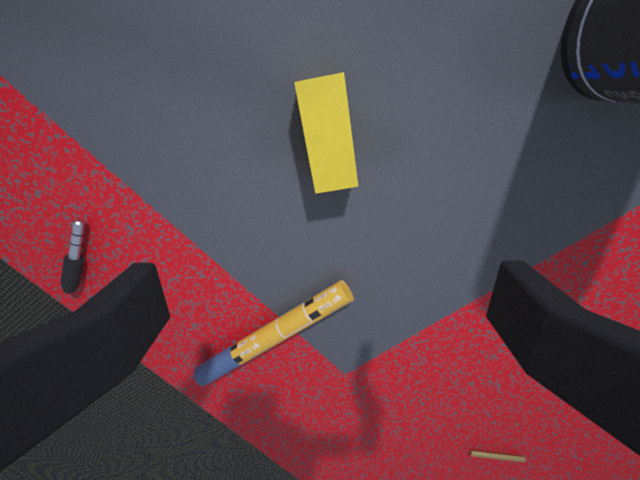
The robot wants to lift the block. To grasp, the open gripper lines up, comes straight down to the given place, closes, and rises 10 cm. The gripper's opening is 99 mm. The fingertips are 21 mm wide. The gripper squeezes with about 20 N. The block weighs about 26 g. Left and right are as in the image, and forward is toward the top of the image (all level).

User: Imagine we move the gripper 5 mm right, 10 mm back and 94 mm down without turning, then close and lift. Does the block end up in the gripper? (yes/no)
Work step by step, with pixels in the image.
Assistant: Open fingertips: (249, 211) and (419, 209)
Their height above the table: 11 mm
Way in: clear.
Between the pads: nothing. They close 4 mm to the side of it.
Answer: no

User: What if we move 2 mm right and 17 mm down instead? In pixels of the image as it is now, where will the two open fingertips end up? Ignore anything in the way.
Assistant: (190, 263) and (473, 261)

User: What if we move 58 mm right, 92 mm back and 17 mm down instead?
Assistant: (342, 428) and (550, 429)

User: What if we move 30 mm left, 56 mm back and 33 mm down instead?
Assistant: (158, 346) and (365, 346)

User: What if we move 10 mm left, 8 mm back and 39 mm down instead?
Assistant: (187, 252) and (420, 251)

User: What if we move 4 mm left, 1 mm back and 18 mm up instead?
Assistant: (118, 337) and (511, 337)
